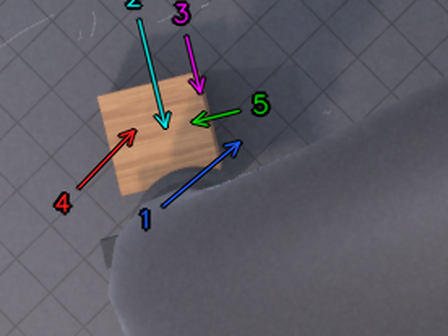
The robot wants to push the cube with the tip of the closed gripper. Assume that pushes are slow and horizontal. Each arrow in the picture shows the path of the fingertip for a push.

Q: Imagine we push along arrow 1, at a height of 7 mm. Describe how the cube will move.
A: It slides, and turns counterclockwise by about 20° (seen from above).
